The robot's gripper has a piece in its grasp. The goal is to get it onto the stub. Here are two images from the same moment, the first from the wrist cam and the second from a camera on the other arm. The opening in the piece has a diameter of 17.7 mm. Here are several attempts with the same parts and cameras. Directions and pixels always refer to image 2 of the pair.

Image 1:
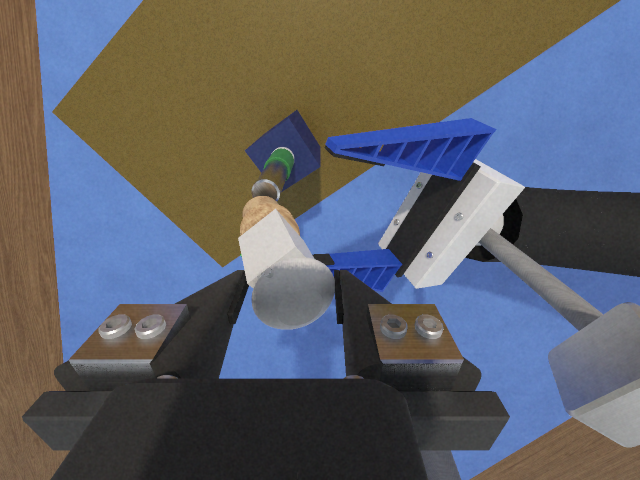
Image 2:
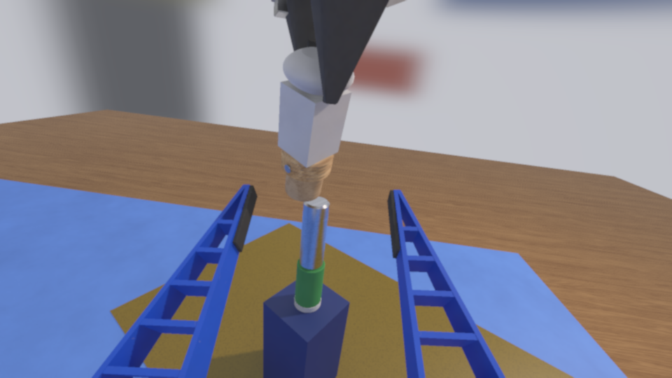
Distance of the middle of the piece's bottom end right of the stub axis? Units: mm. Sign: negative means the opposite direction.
-9.0

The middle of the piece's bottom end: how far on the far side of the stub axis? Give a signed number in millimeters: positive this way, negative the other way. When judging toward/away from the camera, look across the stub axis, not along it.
-0.9

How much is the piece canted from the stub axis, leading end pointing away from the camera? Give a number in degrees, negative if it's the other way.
20
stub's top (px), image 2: (316, 201)
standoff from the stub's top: 7.9 mm

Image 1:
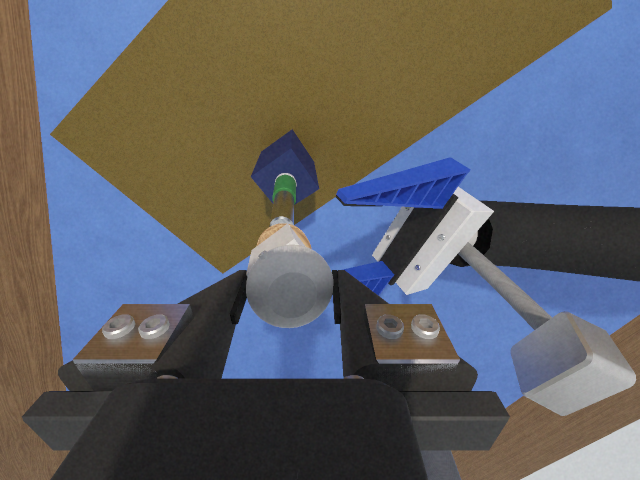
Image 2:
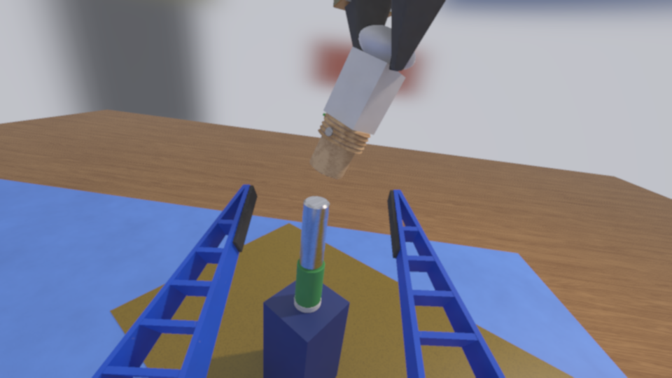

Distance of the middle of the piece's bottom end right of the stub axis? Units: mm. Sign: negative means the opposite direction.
3.8

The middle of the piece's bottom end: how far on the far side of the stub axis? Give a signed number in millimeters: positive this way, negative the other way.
-0.1

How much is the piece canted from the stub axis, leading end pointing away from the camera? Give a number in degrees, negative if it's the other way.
1
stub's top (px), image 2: (316, 201)
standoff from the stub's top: 21.9 mm

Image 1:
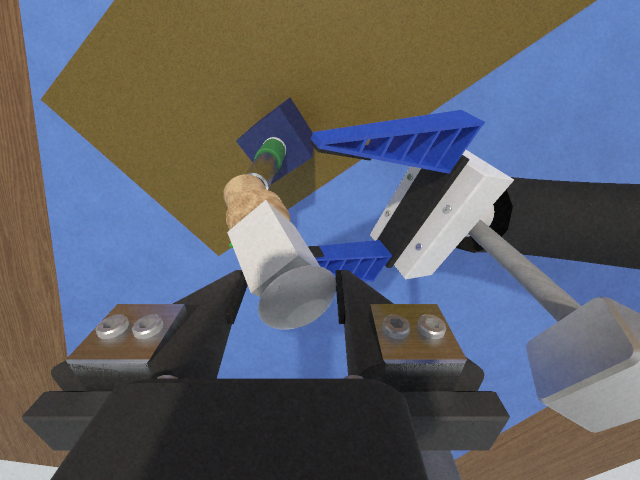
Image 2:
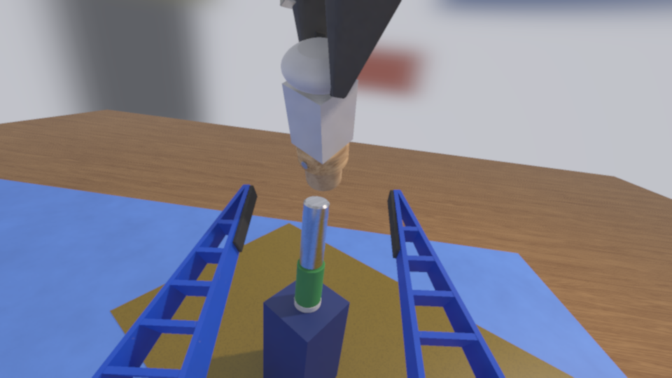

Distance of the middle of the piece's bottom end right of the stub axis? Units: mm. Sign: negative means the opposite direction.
2.9

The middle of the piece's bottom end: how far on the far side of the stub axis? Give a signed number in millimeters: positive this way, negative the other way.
2.2

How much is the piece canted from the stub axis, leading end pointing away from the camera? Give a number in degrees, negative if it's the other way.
30
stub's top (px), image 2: (316, 201)
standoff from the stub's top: 15.6 mm

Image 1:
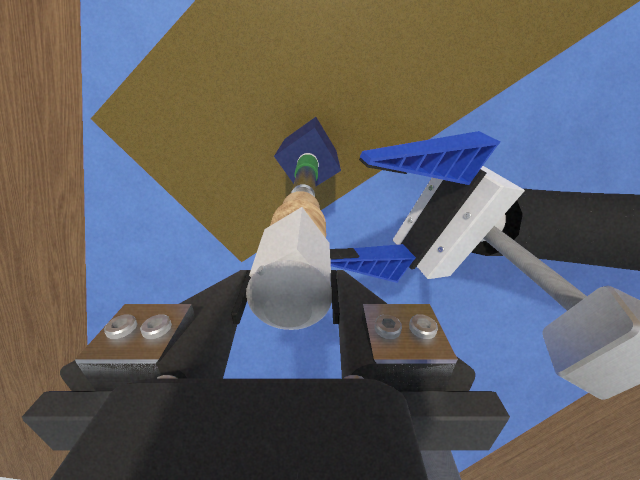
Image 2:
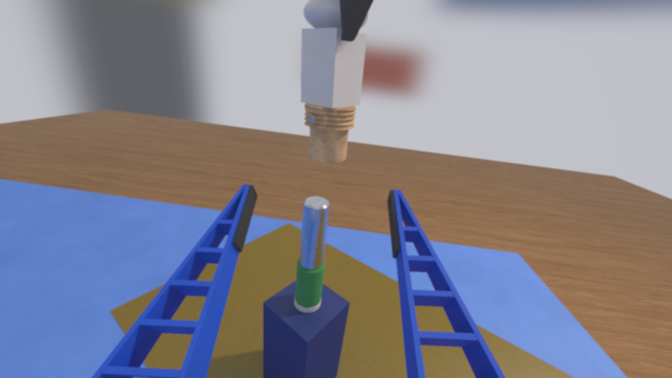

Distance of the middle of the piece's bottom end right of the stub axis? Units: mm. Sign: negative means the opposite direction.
4.0

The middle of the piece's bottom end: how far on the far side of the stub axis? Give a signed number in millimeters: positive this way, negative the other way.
0.7

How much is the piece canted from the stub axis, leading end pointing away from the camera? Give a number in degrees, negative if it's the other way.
1
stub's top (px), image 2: (316, 201)
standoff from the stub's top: 29.1 mm

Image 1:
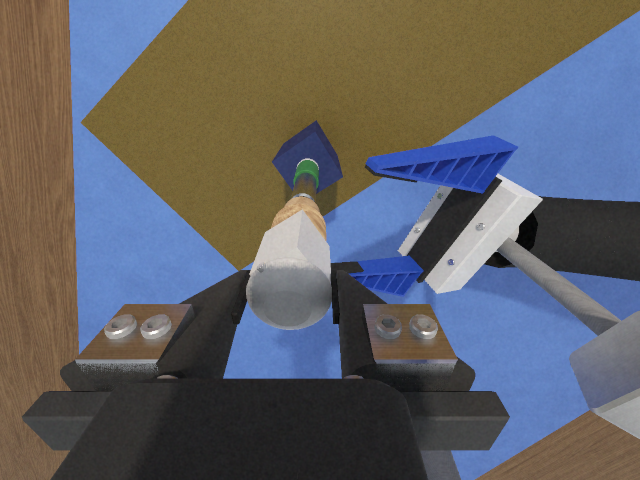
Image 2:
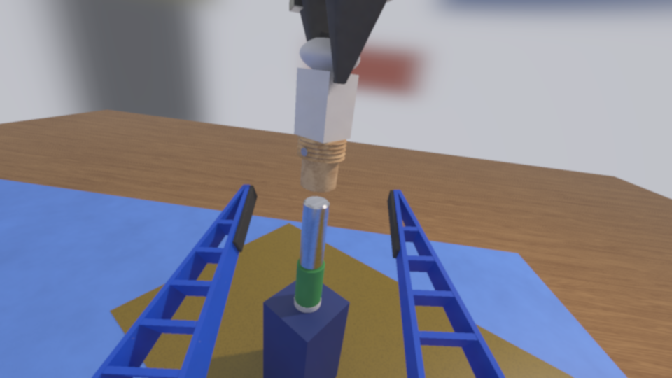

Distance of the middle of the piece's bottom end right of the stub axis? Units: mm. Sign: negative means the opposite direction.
0.0

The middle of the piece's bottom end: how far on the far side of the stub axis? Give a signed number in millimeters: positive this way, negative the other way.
0.0

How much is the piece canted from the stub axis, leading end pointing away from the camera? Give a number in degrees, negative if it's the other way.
0
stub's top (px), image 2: (316, 201)
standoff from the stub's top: 11.2 mm

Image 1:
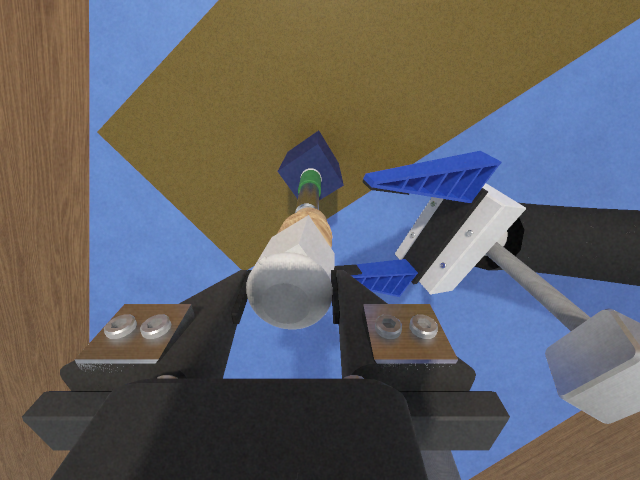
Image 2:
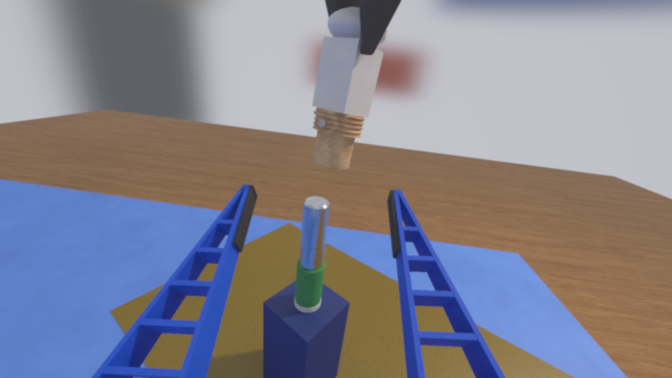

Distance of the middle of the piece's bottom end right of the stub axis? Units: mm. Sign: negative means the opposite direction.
6.0

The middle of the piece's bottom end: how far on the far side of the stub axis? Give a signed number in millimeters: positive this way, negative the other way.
-1.2

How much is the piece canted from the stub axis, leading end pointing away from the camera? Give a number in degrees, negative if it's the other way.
-5
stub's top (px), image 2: (316, 201)
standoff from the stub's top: 25.6 mm
